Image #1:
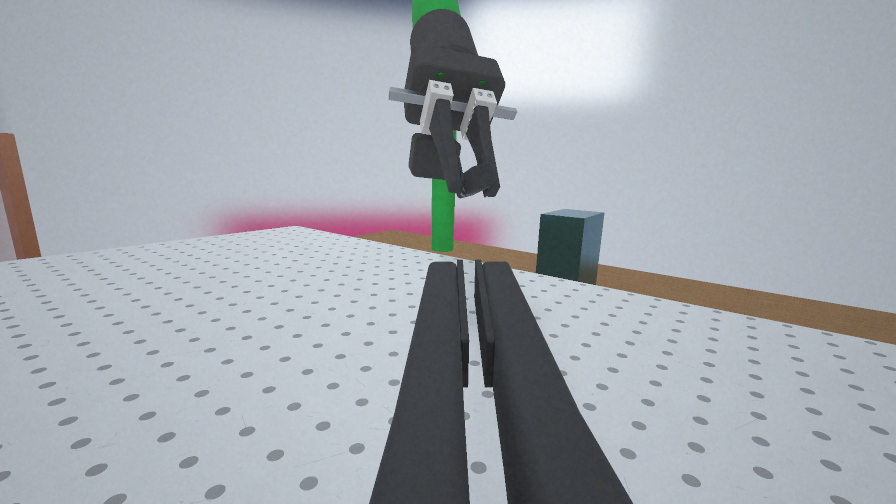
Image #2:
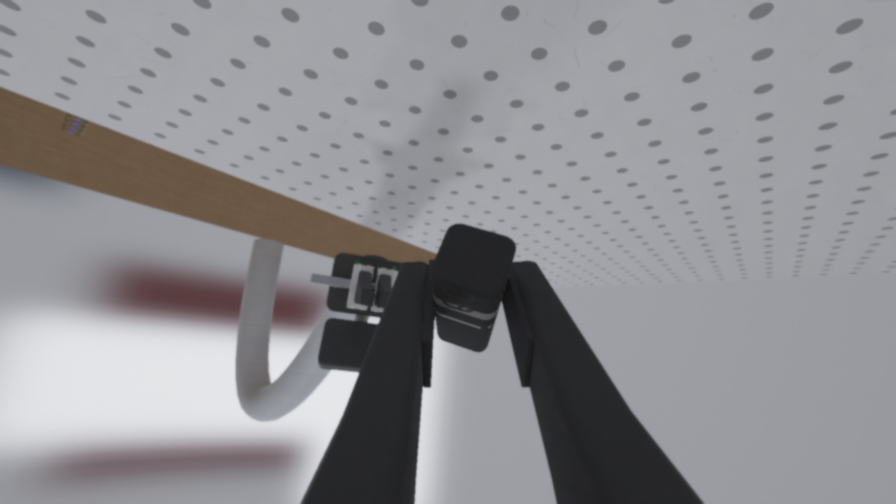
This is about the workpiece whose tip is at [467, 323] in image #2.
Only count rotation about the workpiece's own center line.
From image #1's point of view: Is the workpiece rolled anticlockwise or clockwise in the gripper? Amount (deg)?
anticlockwise, 20 deg
